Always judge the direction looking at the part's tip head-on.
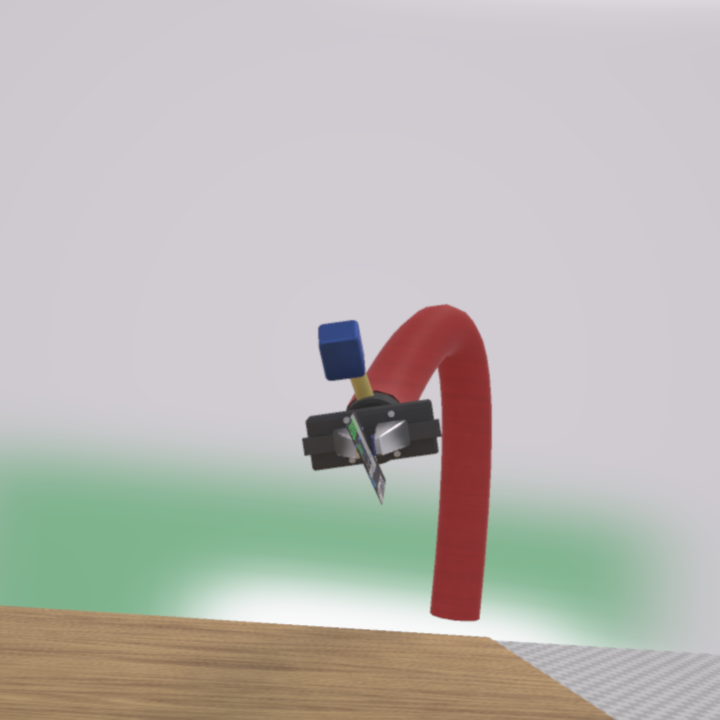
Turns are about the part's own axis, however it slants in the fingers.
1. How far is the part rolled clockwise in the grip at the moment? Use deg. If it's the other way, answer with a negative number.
-15.8
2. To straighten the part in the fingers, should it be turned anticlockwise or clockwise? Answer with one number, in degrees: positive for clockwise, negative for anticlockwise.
+15.8
